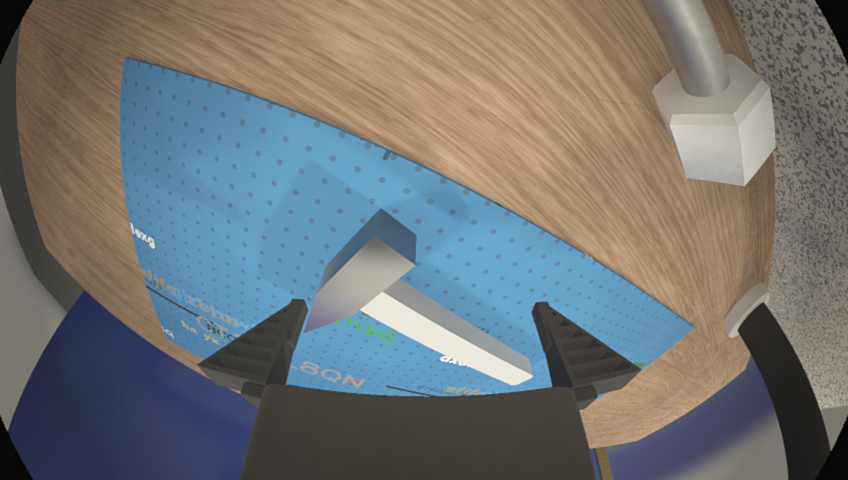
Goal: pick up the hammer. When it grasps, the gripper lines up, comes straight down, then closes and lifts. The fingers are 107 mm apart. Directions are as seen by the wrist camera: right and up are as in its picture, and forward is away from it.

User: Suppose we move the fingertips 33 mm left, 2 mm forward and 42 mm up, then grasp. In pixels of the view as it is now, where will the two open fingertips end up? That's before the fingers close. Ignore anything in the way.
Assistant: [251, 217] and [466, 218]

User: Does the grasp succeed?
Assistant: No.

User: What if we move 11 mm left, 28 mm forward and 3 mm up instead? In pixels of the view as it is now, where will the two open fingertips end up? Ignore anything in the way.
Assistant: [308, 288] and [497, 292]

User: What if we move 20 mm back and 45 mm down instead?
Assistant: [301, 407] and [538, 409]
